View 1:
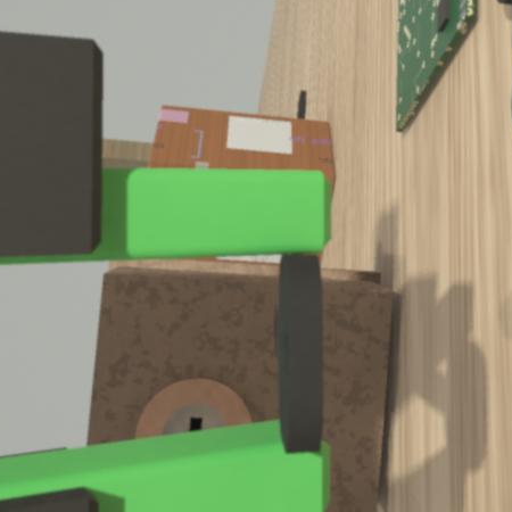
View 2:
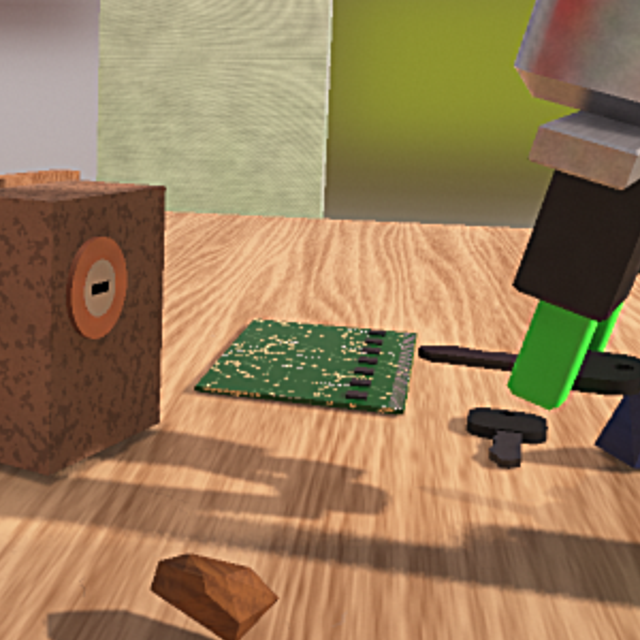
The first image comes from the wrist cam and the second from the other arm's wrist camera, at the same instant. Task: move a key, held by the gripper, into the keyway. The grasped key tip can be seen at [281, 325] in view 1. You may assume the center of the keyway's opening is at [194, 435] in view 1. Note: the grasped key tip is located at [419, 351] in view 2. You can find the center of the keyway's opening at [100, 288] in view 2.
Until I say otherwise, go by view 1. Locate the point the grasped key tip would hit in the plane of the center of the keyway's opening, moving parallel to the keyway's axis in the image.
[259, 288]
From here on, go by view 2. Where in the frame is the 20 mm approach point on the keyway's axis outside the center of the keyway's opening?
[179, 299]
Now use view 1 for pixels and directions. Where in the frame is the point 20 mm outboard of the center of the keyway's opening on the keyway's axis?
[191, 463]
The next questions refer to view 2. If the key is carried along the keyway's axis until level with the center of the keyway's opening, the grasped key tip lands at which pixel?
[165, 312]
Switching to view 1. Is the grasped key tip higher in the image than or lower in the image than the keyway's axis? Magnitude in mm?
29.5 mm higher
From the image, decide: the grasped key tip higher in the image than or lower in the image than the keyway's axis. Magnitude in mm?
29.5 mm higher
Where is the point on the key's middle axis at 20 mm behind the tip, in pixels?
[290, 337]
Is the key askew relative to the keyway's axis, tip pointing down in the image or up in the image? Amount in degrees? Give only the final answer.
3° down
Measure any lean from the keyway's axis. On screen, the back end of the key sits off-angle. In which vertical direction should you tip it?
Down
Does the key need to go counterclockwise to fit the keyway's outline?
No
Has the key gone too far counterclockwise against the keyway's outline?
Yes
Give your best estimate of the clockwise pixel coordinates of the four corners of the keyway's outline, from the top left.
[190, 417], [202, 417], [199, 454], [186, 454]
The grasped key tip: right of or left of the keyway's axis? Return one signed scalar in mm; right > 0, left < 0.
12.8
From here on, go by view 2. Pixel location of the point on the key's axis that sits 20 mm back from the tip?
[521, 362]
